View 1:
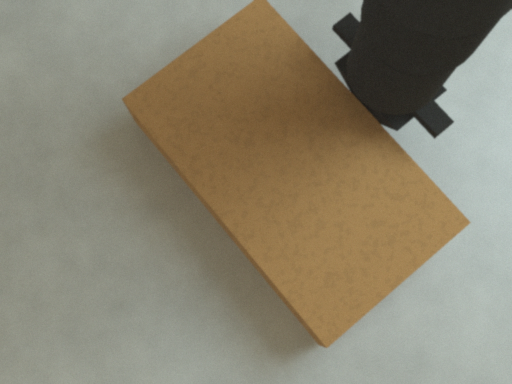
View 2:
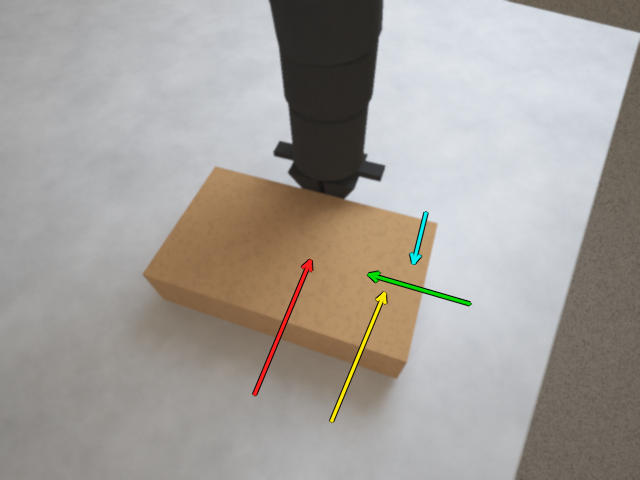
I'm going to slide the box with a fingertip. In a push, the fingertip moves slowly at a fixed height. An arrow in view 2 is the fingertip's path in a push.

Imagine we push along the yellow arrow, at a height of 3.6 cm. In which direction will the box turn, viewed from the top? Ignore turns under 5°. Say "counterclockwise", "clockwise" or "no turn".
counterclockwise
